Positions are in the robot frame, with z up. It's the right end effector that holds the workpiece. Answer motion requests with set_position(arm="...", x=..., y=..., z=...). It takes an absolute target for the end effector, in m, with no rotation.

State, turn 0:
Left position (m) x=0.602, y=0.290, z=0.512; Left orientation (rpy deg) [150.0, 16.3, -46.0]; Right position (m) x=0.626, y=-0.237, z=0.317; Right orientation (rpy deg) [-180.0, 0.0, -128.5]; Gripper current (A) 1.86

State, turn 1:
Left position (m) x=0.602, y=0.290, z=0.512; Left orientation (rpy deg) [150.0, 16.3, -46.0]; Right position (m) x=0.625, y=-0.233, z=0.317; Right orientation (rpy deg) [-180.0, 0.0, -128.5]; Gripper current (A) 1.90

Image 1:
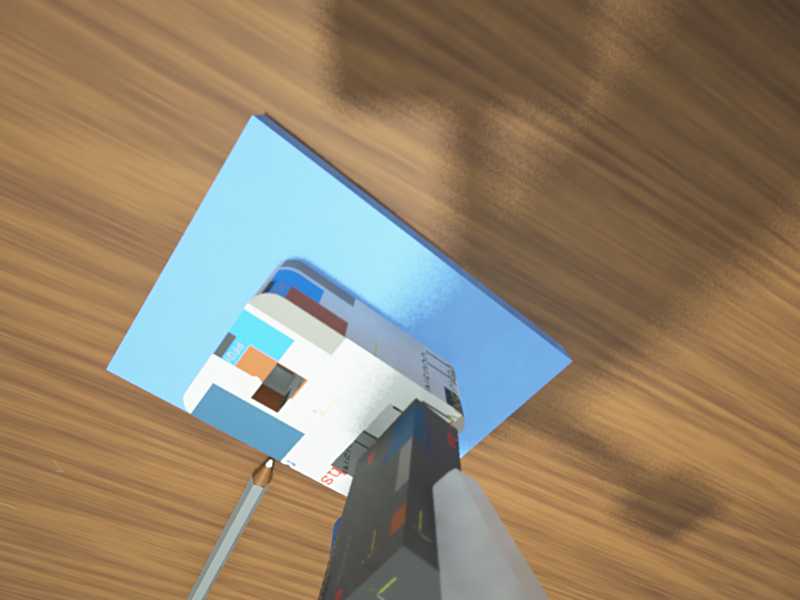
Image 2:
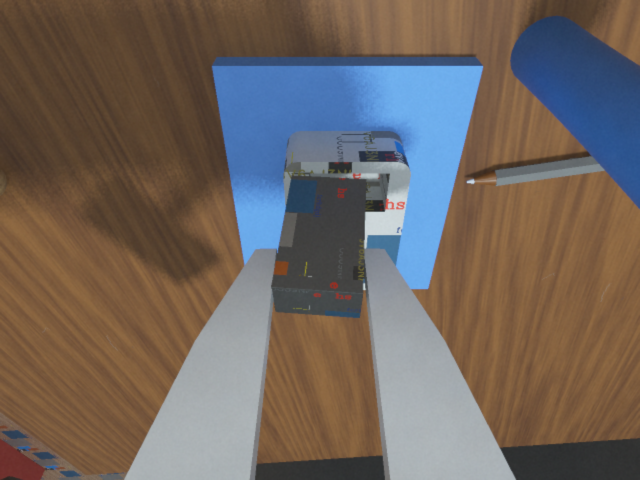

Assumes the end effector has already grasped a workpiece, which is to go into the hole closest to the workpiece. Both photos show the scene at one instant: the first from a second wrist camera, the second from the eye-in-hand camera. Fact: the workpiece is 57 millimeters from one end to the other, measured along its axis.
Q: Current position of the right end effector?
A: x=0.625, y=-0.233, z=0.317
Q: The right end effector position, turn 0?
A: x=0.626, y=-0.237, z=0.317
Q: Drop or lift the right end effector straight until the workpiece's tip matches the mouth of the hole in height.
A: set_position(arm="right", x=0.625, y=-0.233, z=0.314)
